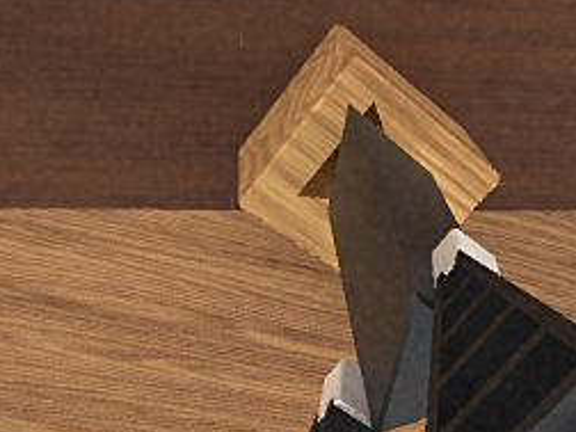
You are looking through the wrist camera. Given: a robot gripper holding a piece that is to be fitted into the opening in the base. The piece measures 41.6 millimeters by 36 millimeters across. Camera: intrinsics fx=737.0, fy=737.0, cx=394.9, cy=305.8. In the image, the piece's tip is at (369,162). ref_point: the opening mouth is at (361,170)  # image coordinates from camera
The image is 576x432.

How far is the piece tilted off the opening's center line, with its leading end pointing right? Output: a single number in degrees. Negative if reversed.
1.0

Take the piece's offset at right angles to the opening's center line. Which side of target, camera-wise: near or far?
Near.

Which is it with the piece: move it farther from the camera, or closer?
Move it farther from the camera, 9.5 mm.

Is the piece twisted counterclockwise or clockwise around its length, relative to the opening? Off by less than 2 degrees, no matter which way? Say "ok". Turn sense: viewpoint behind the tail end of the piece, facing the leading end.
Counterclockwise

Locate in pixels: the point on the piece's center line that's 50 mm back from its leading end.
(390,223)

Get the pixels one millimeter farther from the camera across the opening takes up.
2.4

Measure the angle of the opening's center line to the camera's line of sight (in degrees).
23.2 degrees

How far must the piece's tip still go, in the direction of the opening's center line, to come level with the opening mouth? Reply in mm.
18.1 mm

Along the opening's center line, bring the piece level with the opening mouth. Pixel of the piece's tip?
(362,145)

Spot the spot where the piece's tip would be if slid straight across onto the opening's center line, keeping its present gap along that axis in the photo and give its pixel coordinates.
(368,188)
